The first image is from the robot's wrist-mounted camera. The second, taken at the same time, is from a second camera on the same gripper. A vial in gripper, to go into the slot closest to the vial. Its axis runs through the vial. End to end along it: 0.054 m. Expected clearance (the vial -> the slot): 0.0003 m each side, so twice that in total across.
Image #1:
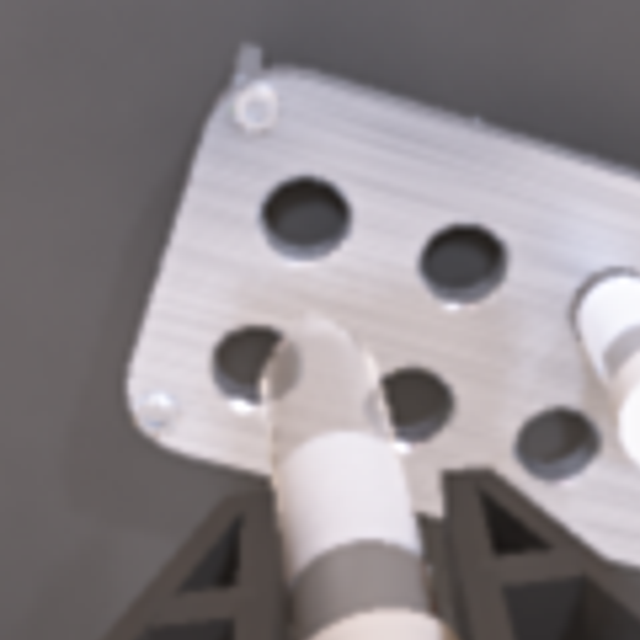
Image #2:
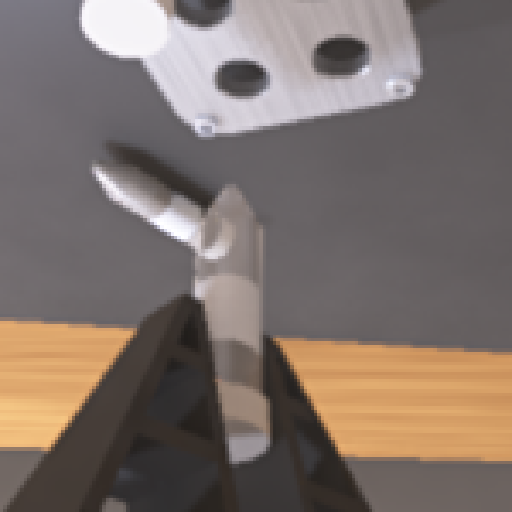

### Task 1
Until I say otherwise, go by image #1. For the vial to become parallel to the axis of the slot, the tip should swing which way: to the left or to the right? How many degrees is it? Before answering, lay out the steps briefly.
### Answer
Tip at (308, 322)
30 mm back along its center line: (343, 512)
If it were straight, that would be at (312, 474)
The difference has a component of 30.6 px to the right
At about 11.23 px/mm, that's 30.6 / 11.23 = 2.7 mm
Its tail end leans asin(2.7 / 30) = 5° that way, so its tip points to the left
Answer: 5° right
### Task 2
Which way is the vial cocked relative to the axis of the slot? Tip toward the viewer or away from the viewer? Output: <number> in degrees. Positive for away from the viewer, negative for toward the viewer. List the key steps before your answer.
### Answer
Tip at (308, 322)
30 mm back along its center line: (343, 512)
If it were straight, that would be at (312, 474)
The difference has a component of 42.2 px away from the viewer
At about 9.77 px/mm, that's 42.2 / 9.77 = 4.3 mm
Its tail end leans asin(4.3 / 30) = 8° that way, so its tip points toward the viewer
Answer: -8
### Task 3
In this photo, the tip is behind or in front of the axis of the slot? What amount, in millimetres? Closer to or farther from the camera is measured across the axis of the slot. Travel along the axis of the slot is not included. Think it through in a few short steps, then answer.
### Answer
Image #1: tip at (308, 322), slot at (305, 220)
Image #2: tip at (231, 190), slot at (242, 80)
Let g be the gap along the axis, d the offset away from image #1's camera, and s the offset to the right in image #1
s ≈ 0.0 mm
In image #1 it looks 11.3 mm out along the axis: 0.37 g + 0.93 d = 11.3
In image #2 it looks 22.4 mm out along the axis: 0.73 g - 0.48 d - 0.49 s = 22.4
Solving: g = 30.7 mm, d = 0.0 mm
Answer: 0.0 mm
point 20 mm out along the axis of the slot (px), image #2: (235, 149)
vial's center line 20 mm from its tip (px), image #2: (228, 267)
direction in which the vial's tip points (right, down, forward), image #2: [0.03, -0.69, 0.73]
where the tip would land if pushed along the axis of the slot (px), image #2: (242, 80)
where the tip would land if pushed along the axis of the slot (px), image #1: (305, 220)
